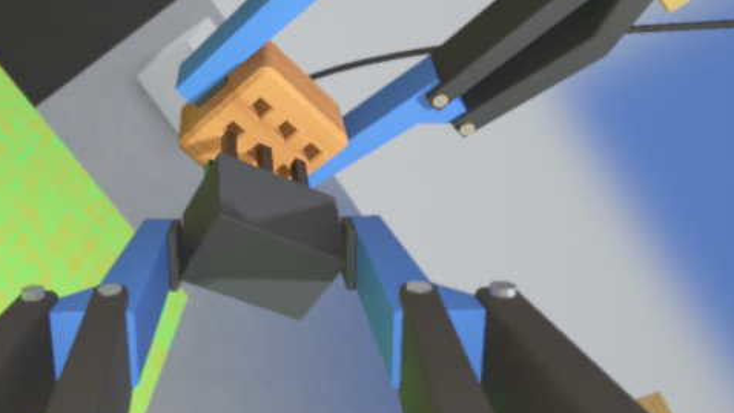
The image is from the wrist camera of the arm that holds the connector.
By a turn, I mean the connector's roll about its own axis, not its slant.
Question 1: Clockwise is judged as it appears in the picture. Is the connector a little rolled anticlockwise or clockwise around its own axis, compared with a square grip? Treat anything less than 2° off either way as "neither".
clockwise
